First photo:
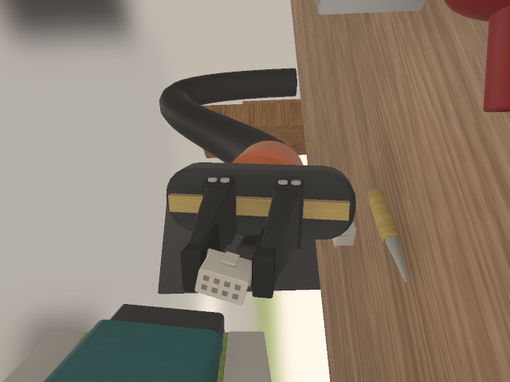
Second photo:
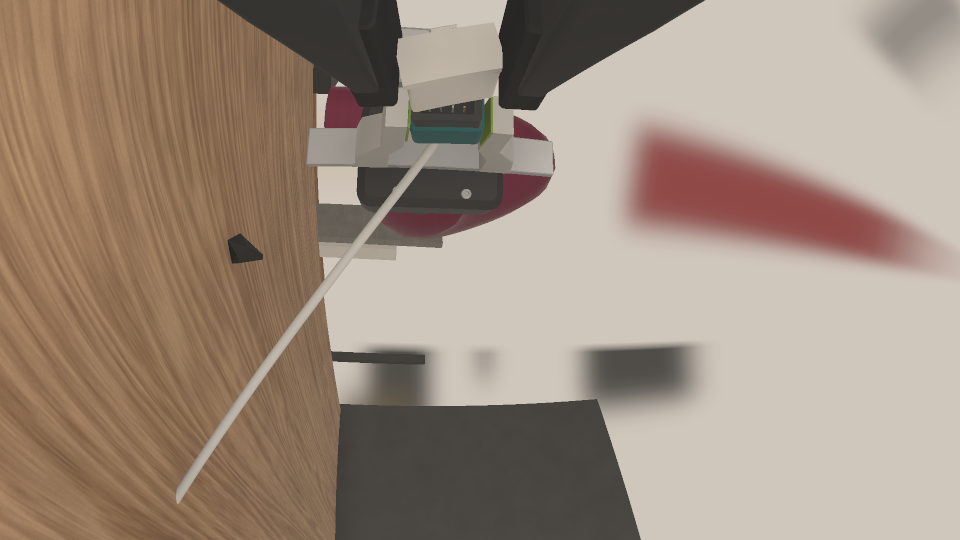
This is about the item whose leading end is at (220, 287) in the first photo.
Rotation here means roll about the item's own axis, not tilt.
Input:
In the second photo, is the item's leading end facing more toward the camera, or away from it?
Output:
away
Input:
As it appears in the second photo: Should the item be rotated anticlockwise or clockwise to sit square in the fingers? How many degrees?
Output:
14° clockwise
